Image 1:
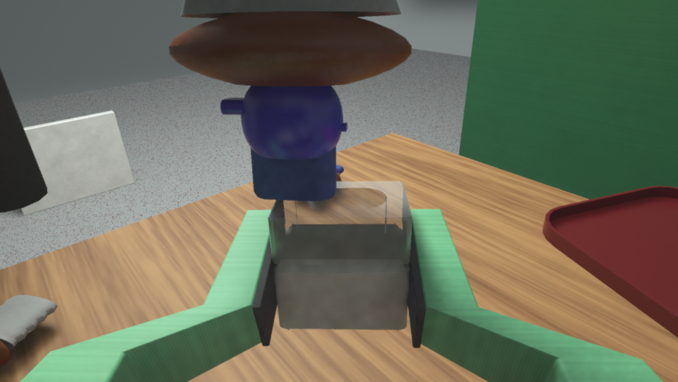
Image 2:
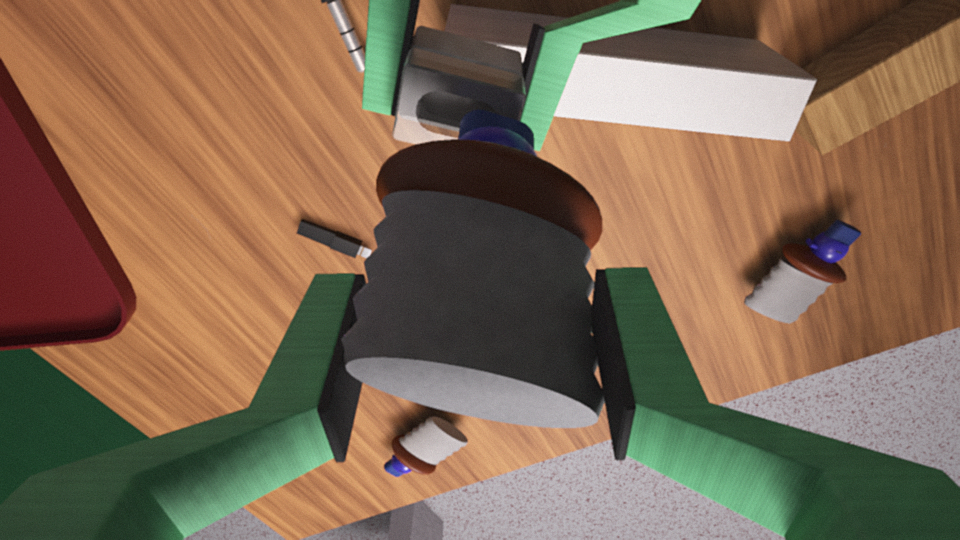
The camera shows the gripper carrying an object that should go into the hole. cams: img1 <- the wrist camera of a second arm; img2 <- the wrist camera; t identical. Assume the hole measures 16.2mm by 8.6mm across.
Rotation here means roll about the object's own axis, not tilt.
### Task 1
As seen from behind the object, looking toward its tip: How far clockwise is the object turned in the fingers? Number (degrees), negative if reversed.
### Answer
19
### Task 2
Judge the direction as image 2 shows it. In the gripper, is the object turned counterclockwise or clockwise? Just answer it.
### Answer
clockwise
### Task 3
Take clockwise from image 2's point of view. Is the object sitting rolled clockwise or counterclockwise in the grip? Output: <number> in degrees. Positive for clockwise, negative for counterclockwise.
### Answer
19
